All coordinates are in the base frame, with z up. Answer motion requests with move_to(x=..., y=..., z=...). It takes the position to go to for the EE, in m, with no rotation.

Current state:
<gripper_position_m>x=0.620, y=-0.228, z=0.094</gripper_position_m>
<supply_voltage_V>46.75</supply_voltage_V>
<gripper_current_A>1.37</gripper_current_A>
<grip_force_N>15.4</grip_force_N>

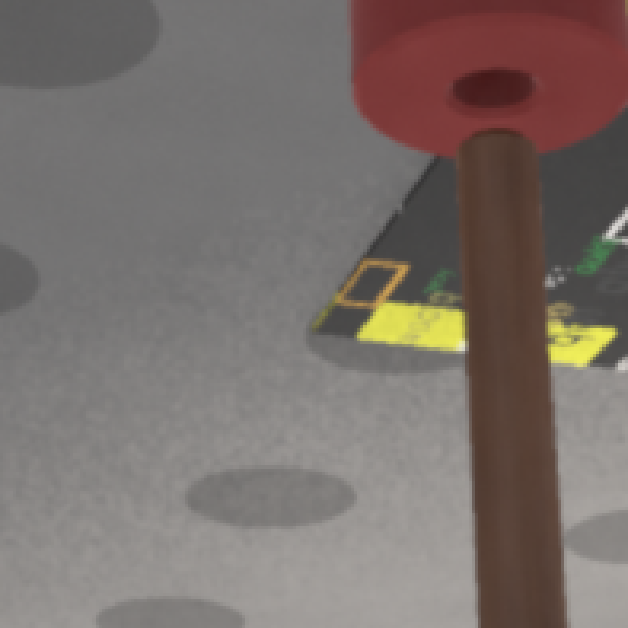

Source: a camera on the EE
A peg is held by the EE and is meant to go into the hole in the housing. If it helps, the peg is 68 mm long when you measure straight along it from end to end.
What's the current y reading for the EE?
-0.228
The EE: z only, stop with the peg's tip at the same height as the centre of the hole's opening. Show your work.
Now at x=0.620, y=-0.228, z=0.094
Move by x=0.000, y=0.000, z=-0.003
x: 0.620 + 0.000 = 0.620
y: -0.228 + 0.000 = -0.228
z: 0.094 - 0.003 = 0.091
Answer: move_to(x=0.620, y=-0.228, z=0.091)
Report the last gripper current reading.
1.37 A
